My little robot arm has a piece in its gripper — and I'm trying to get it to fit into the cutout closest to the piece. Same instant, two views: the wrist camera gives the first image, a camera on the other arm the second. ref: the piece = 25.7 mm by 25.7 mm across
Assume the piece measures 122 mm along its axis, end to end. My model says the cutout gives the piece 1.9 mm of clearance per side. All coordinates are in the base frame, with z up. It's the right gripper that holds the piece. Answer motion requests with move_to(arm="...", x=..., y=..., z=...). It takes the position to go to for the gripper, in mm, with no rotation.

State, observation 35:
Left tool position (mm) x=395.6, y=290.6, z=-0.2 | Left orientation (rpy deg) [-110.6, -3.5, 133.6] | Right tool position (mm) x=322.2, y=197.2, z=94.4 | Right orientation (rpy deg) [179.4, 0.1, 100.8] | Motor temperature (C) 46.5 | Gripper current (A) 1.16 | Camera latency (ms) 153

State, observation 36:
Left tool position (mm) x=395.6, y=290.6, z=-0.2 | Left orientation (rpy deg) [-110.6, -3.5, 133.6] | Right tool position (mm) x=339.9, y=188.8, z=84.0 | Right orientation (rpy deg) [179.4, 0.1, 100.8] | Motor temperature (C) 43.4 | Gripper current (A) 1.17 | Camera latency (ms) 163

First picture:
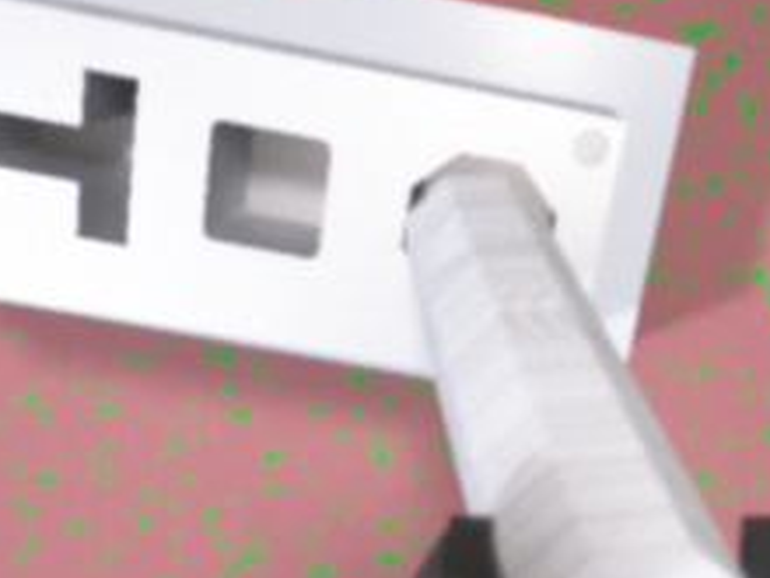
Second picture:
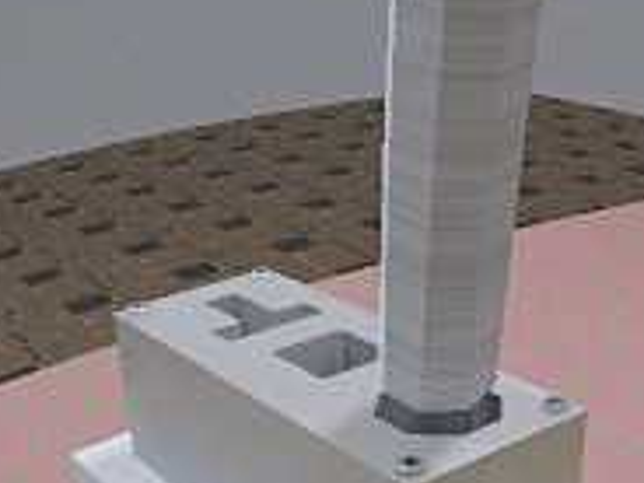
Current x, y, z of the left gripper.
x=395.6, y=290.6, z=-0.2
